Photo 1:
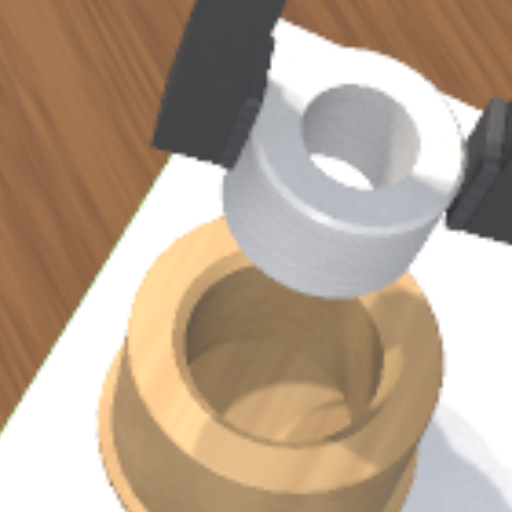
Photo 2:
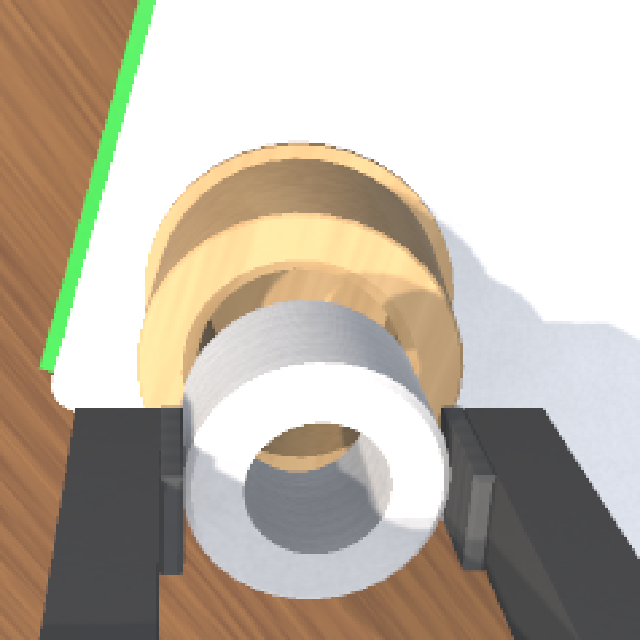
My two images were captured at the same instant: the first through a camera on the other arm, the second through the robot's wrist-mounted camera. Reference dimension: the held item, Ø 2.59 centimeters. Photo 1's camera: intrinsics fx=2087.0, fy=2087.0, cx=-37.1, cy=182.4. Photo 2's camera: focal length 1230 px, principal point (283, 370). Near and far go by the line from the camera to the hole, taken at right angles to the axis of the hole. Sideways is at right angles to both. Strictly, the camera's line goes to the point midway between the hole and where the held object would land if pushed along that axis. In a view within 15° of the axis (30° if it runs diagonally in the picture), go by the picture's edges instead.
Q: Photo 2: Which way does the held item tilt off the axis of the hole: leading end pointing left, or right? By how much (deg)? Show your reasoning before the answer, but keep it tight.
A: Leading end at (300, 412)
10 mm back along its center line: (310, 456)
If it were straight, that would be at (301, 456)
The difference has a component of 9.2 px right
At about 9.95 px/mm, that's 9.2 / 9.95 = 0.9 mm
Its back end leans asin(0.9 / 10) = 5° that way, so its leading end points left
Answer: Left, 5°
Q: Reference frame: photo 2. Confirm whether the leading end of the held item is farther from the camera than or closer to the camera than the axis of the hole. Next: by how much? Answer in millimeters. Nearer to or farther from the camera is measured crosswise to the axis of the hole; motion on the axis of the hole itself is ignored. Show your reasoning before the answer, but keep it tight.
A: Photo 2: leading end at (300, 412), hole at (299, 372)
Photo 1: leading end at (323, 205), hole at (286, 344)
Let g be the gap along the axis, d the offset away from photo 2's camera, and s the offset to the right in photo 2
s ≈ 0.1 mm
In photo 2 it looks 4.4 mm out along the axis: 0.41 g + 0.91 d = 4.4
In photo 1 it looks 17.9 mm out along the axis: 0.47 g - 0.87 d + 0.16 s = 17.9
Solving: g = 25.6 mm, d = -6.7 mm
Answer: Closer, 6.7 mm
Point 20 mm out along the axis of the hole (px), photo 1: (310, 272)
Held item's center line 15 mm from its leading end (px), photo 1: (356, 143)
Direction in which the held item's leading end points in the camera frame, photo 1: [-0.11, 0.50, 0.86]
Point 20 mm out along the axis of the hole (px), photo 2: (300, 444)
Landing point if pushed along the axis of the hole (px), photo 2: (299, 324)
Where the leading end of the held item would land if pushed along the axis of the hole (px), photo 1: (291, 300)
